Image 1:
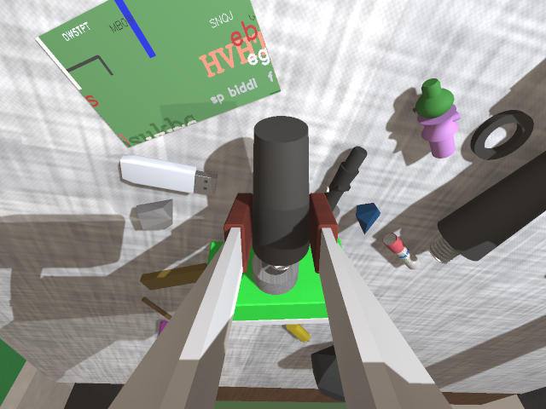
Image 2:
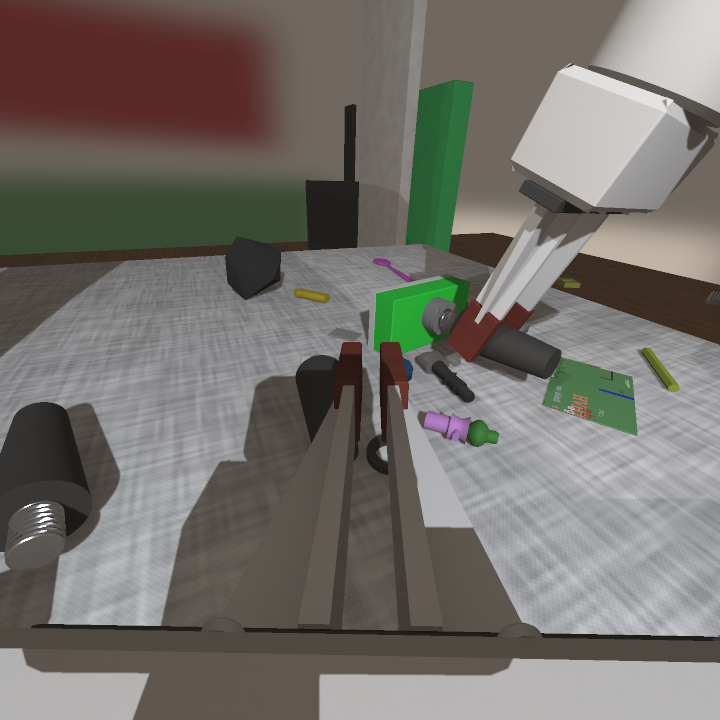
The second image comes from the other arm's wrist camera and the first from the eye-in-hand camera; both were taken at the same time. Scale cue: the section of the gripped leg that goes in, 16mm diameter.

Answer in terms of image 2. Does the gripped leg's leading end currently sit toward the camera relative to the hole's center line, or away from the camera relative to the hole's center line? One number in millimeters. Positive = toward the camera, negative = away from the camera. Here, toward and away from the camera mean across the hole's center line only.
3
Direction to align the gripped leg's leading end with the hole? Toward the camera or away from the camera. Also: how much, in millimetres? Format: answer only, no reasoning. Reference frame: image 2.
3 mm away
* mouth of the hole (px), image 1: (275, 262)
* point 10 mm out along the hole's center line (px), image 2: (454, 322)
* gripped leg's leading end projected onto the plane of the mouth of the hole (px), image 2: (442, 319)
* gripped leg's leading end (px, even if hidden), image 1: (280, 260)
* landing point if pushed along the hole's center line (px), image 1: (280, 263)
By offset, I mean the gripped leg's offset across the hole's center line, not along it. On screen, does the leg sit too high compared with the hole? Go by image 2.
No
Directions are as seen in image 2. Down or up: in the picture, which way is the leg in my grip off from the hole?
down
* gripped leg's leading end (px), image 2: (445, 320)
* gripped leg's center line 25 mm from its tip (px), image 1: (280, 233)
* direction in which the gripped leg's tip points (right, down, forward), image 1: [0.01, 0.72, 0.69]
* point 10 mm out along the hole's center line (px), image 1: (275, 253)
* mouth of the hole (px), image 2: (445, 318)
